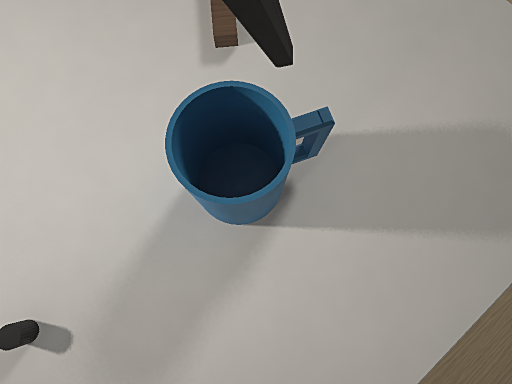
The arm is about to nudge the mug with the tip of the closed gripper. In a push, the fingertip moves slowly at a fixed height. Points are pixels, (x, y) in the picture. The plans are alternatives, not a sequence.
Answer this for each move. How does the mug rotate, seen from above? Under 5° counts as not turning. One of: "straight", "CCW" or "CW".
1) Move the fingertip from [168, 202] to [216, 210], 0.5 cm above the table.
CCW
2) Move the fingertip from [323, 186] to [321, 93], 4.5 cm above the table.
CCW
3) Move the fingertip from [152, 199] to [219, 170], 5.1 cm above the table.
straight
